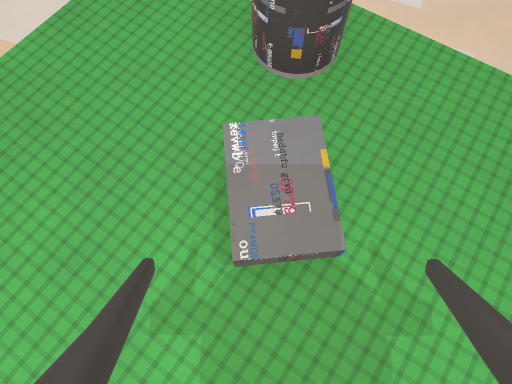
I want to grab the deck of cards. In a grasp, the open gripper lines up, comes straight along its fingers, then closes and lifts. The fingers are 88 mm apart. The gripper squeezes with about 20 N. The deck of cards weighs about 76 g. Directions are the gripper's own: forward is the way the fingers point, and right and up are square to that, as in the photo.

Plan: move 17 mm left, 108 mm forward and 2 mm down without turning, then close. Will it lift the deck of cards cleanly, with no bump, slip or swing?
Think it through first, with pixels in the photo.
Open fingertips: (176, 166) and (319, 166)
Their height above the table: 13 mm
Way in: a finger hits the deck of cards at (323, 175).
Answer: No
